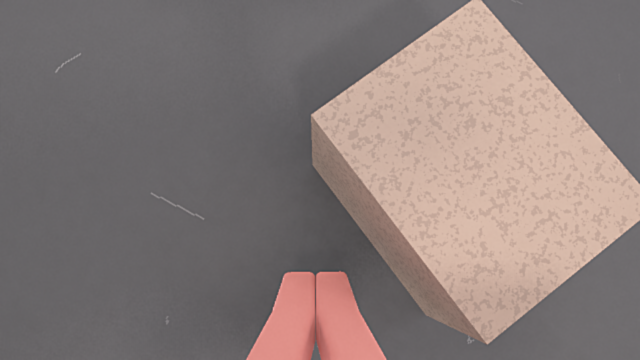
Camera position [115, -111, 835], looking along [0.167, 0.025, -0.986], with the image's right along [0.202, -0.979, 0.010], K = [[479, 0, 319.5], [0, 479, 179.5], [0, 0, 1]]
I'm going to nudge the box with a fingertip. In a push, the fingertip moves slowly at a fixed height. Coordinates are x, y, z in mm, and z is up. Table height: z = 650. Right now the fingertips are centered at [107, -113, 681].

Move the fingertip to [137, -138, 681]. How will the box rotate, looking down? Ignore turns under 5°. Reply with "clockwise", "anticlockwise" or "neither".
neither

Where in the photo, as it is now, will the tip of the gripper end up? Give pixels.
[411, 211]

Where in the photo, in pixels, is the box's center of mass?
[447, 180]
